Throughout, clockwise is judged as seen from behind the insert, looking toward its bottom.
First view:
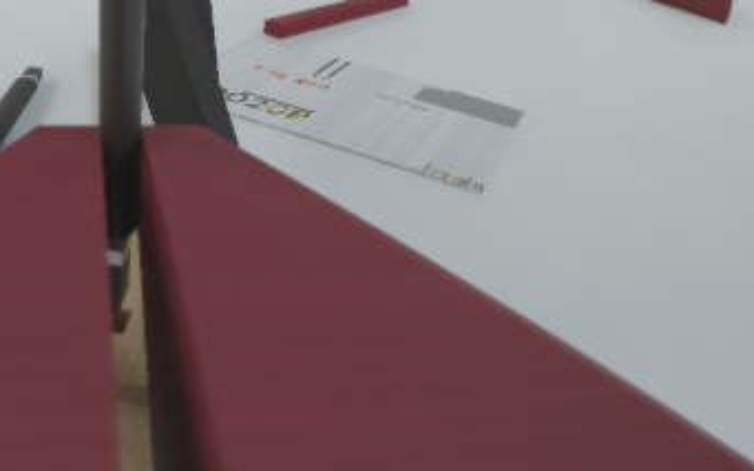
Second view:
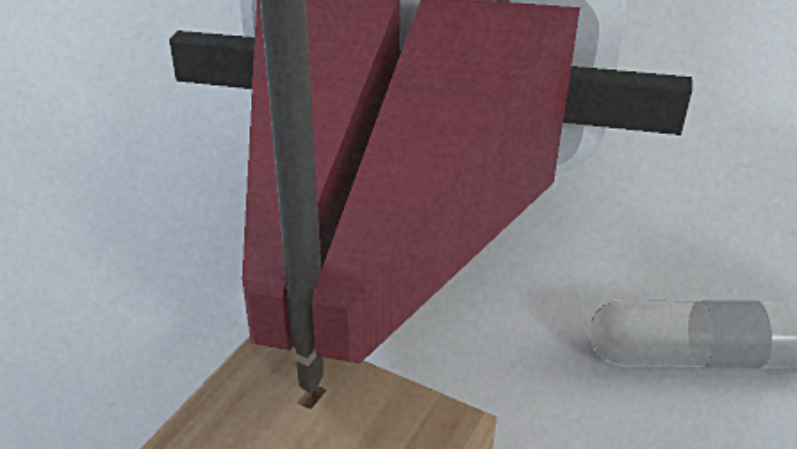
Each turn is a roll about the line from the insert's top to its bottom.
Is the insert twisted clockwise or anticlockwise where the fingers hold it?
Clockwise
